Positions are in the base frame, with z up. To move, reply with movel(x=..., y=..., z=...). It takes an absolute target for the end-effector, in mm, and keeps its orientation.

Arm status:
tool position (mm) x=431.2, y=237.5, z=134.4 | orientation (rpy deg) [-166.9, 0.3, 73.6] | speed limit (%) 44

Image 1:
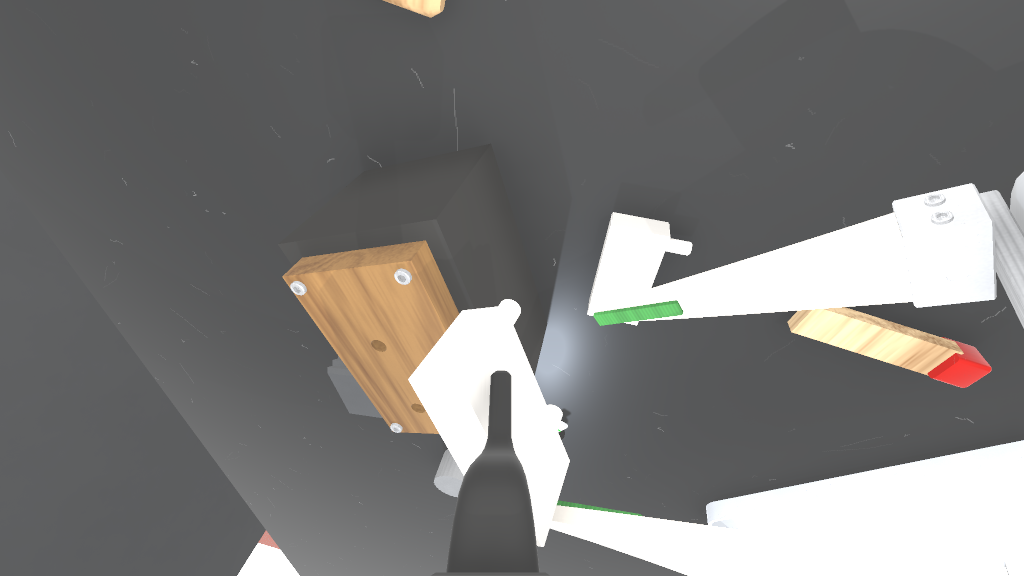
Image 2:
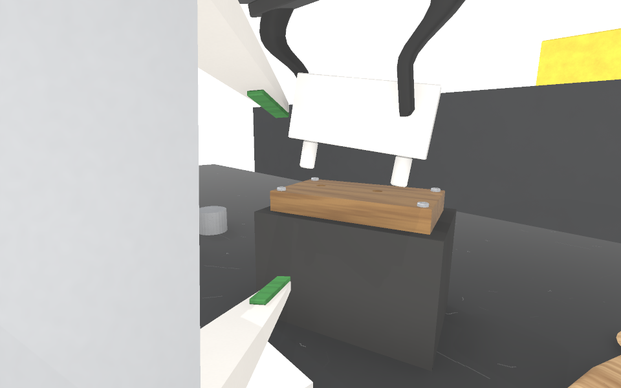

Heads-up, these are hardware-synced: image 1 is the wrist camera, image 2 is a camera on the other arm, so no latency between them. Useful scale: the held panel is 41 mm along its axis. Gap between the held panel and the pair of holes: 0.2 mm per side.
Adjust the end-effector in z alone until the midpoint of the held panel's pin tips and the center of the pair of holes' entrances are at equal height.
movel(x=431.2, y=237.5, z=113.9)
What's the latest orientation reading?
[-166.9, 0.3, 73.6]
